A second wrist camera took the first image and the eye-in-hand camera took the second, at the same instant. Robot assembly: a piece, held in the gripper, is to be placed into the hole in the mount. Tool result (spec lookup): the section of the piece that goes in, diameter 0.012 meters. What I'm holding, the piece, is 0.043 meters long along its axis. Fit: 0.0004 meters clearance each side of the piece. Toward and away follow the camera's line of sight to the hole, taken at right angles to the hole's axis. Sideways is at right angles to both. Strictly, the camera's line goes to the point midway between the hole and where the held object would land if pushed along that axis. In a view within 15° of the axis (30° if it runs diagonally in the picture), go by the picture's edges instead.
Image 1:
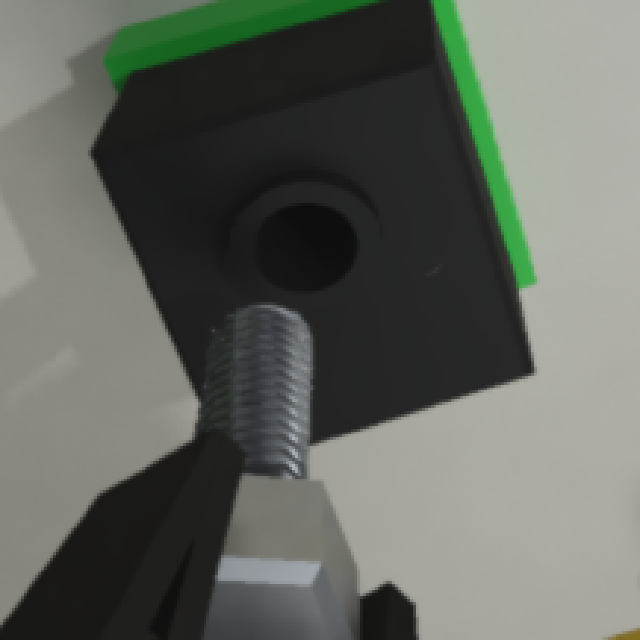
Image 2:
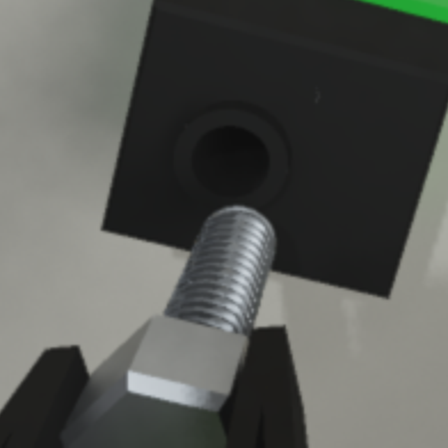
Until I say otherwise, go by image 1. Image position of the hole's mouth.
(305, 248)

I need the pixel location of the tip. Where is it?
(260, 345)

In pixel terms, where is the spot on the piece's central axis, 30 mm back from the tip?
(241, 542)

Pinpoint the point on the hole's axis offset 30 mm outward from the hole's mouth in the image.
(288, 413)

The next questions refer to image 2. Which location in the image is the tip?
(238, 239)

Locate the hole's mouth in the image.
(230, 162)

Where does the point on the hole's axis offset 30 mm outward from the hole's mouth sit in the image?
(182, 280)

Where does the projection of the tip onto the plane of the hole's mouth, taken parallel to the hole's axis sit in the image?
(250, 202)

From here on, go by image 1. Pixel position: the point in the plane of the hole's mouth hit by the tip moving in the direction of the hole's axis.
(268, 294)

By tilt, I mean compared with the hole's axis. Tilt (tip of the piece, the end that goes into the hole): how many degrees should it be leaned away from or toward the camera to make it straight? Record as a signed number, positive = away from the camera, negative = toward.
-1.7°

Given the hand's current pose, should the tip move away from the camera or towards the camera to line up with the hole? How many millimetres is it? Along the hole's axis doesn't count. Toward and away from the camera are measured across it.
towards, 7.0 mm

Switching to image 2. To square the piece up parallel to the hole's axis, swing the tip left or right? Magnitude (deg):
left, 1.0°

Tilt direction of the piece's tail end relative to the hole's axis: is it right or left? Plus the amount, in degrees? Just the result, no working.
left, 1.0°
